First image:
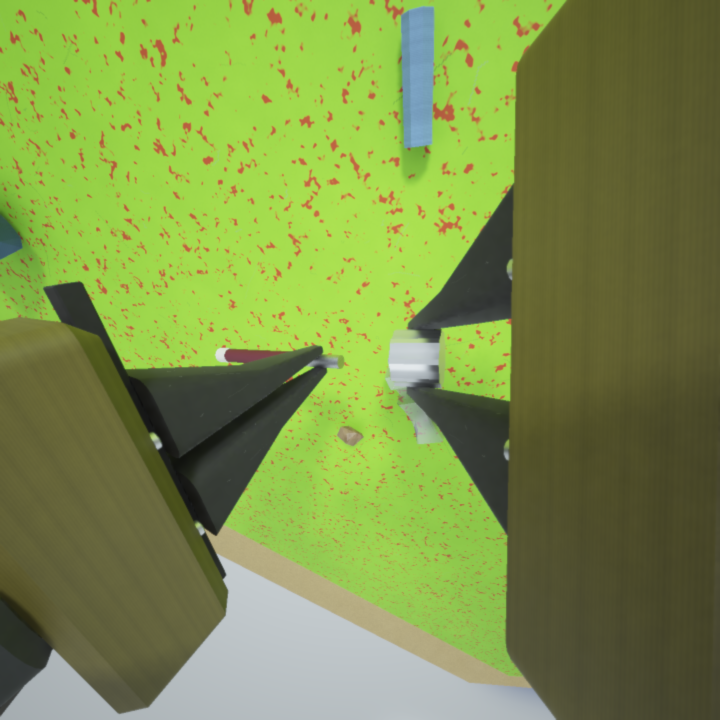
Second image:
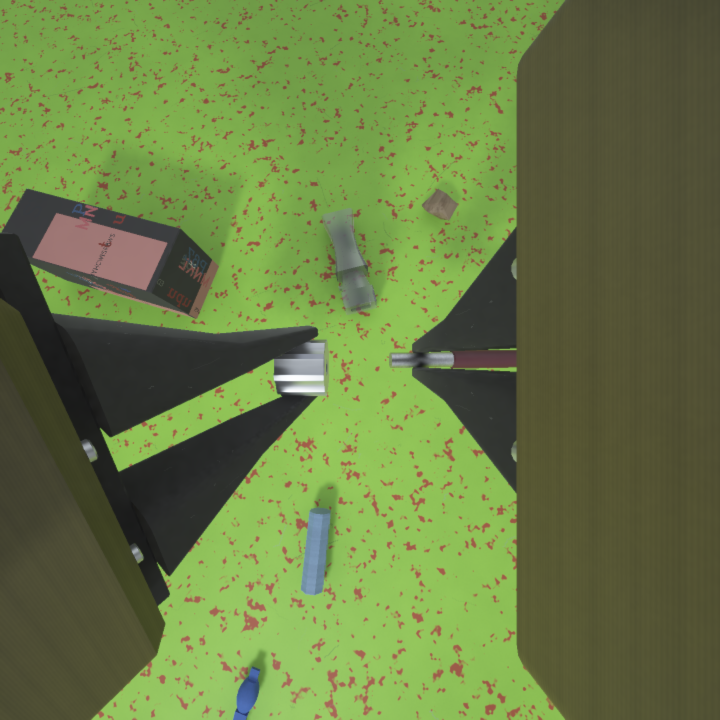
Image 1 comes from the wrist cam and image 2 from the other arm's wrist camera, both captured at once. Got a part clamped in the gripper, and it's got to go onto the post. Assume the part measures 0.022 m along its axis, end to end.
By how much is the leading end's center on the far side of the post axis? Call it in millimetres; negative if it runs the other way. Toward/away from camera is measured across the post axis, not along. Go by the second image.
1.9
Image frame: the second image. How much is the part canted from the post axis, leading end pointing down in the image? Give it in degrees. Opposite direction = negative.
0.9
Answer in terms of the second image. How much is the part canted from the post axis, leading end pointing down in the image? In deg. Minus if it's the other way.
0.9
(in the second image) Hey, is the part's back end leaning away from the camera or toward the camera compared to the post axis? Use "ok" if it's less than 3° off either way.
Away
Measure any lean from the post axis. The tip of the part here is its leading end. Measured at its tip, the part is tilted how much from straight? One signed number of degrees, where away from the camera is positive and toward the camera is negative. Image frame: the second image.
-6.1°
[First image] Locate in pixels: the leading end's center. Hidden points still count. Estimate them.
(395, 357)
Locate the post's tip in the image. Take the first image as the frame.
(341, 361)
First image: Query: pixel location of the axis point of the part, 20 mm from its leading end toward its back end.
(438, 358)
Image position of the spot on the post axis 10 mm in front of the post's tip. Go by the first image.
(357, 362)
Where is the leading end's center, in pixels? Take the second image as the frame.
(326, 367)
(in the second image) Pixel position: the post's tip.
(390, 360)
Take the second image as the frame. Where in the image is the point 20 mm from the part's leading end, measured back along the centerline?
(284, 367)
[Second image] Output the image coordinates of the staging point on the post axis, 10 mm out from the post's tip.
(369, 360)
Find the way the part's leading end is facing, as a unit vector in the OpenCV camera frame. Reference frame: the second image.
[1.00, 0.00, 0.02]
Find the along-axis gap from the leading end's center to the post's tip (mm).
30.2 mm
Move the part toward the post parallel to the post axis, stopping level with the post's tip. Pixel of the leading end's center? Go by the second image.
(389, 366)
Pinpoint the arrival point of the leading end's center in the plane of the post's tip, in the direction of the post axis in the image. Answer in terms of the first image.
(341, 355)
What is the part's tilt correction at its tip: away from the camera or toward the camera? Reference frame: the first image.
The tip needs 5.8° away from the camera.
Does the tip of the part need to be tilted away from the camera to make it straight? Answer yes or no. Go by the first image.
yes
